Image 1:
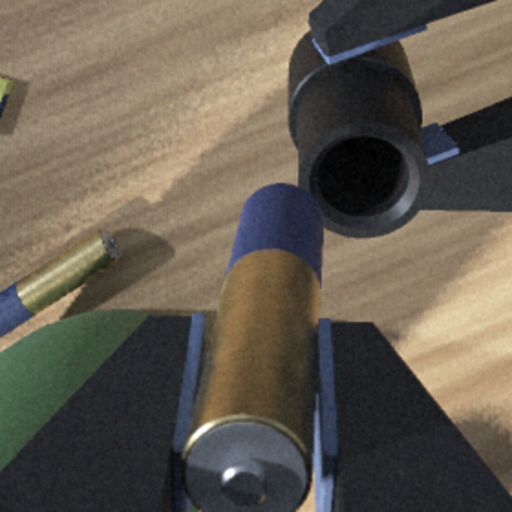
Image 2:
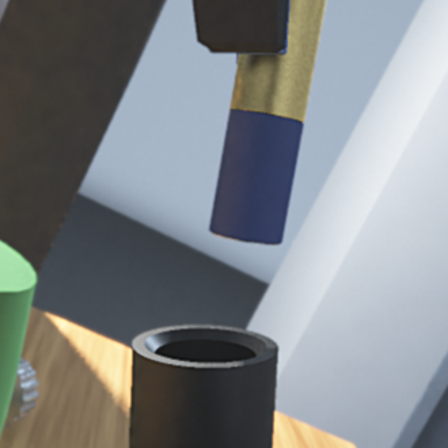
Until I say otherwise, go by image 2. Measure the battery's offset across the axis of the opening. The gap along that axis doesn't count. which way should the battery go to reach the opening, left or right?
left

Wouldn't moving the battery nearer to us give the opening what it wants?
Yes

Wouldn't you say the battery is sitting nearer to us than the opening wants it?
No

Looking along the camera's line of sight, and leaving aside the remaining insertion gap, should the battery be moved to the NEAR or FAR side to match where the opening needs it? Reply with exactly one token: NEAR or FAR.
NEAR

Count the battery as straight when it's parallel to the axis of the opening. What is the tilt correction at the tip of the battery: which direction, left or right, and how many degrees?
Right, 7°

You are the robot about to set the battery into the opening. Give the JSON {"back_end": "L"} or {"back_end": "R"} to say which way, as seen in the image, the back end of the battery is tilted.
{"back_end": "R"}
